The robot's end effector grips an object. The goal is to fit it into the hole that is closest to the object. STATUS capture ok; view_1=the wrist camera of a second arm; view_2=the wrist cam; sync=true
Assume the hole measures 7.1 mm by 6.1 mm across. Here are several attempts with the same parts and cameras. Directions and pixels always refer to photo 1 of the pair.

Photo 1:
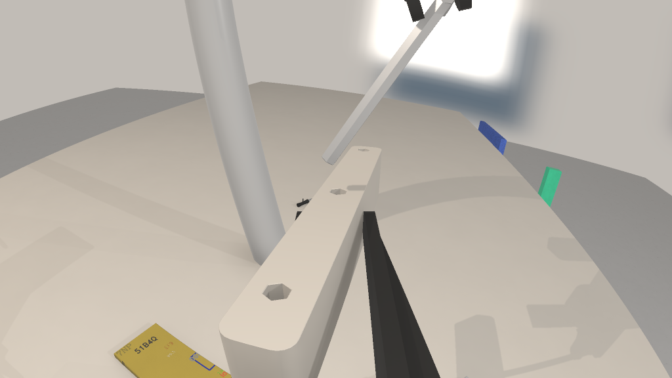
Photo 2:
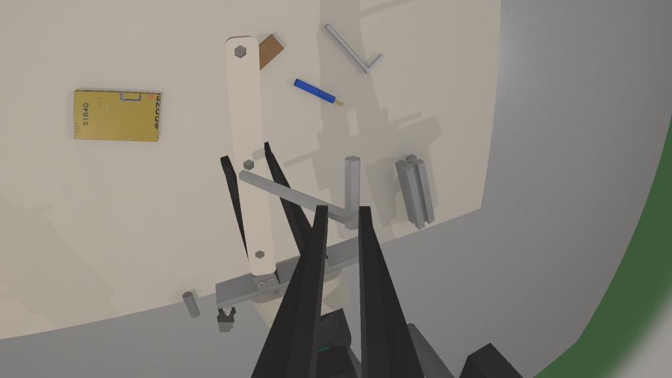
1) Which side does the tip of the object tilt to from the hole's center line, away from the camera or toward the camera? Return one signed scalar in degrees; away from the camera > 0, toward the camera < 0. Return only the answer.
6.1
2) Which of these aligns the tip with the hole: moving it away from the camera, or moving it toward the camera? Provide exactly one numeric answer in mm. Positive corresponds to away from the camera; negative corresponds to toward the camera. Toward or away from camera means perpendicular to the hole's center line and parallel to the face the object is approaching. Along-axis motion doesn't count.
-0.8
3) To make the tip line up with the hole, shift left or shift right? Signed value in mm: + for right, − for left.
4.4
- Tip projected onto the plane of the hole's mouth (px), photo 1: x=327, y=190

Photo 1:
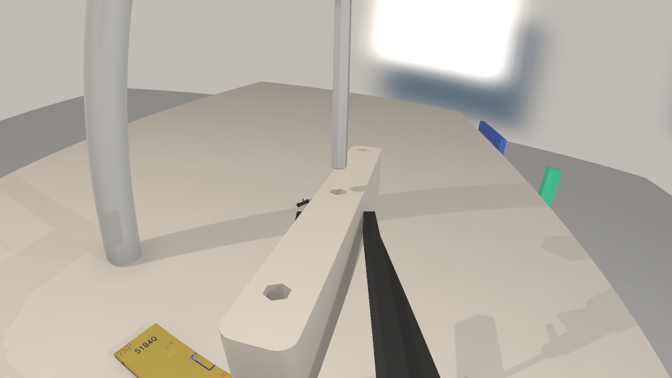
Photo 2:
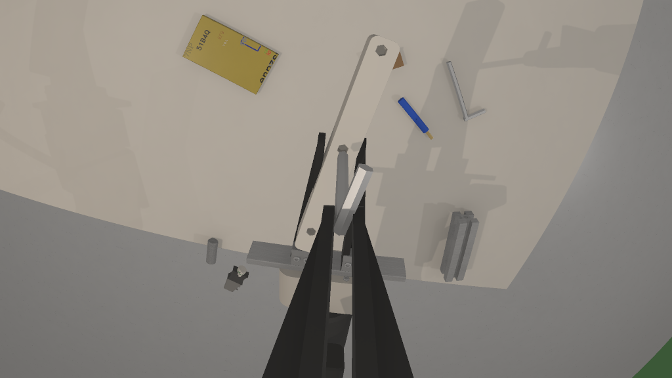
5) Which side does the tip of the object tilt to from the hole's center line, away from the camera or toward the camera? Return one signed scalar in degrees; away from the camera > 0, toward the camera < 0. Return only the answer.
0.0
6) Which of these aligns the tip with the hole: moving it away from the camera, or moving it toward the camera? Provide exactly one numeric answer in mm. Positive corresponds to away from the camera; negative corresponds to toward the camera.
-0.1
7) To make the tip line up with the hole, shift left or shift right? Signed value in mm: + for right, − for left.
0.0
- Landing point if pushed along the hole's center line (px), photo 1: x=338, y=191
